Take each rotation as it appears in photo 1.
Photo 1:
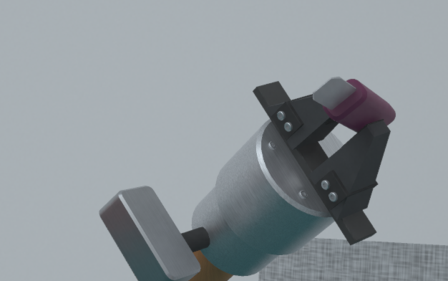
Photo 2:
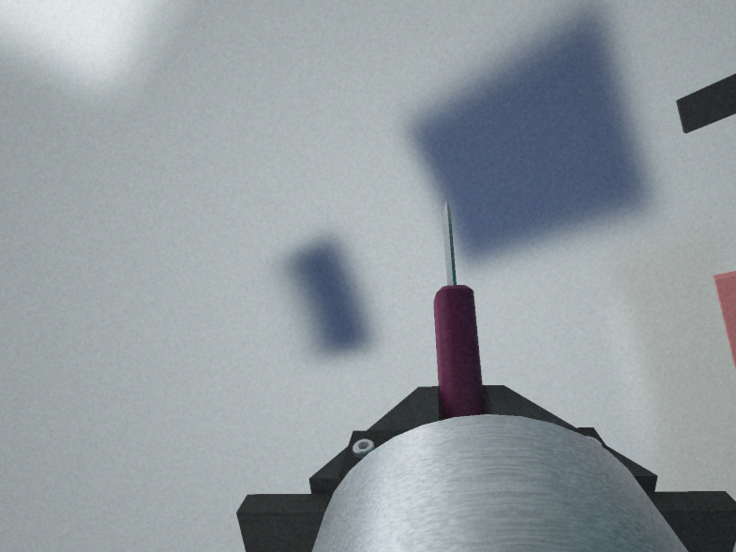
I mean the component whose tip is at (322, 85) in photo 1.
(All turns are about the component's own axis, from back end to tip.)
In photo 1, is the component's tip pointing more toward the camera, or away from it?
toward
